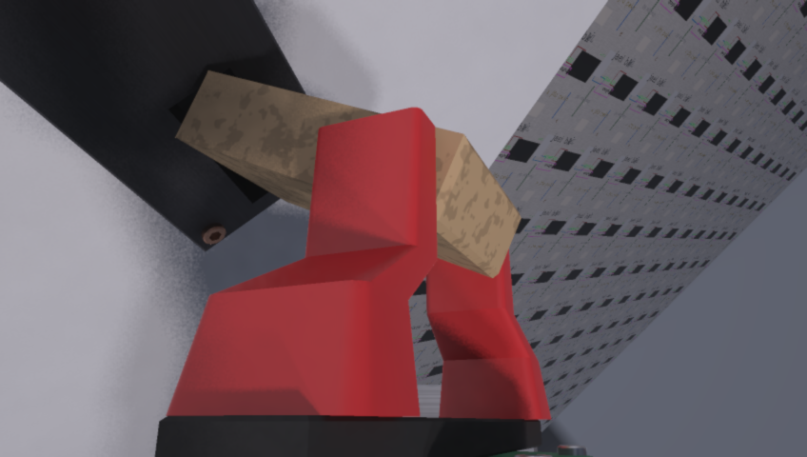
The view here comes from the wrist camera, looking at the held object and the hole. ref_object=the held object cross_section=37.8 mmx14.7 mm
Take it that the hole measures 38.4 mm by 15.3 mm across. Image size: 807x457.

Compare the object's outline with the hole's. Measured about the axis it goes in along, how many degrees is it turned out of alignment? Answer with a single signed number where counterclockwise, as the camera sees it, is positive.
+14 degrees

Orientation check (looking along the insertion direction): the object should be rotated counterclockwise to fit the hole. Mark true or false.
False

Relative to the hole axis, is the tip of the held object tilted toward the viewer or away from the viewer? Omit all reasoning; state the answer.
Away

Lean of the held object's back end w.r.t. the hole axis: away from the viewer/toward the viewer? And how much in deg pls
6° toward

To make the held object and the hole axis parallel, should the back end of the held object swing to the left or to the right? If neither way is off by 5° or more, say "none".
Left
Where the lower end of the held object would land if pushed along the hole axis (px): (238, 129)
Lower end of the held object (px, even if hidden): (248, 142)
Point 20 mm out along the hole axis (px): (280, 197)
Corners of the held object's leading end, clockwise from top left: (205, 77), (302, 150), (282, 194), (178, 132)
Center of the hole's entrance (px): (242, 143)

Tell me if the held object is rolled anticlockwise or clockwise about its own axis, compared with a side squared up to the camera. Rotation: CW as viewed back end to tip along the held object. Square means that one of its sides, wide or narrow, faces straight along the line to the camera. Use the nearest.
Clockwise
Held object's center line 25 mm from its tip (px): (334, 170)

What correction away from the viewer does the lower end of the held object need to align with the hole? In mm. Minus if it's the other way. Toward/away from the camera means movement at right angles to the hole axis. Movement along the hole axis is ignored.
4.2

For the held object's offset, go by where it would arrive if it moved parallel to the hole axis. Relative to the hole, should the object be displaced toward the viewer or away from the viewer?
Away from the viewer
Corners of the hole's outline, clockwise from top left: (168, 109), (230, 67), (300, 169), (252, 203)
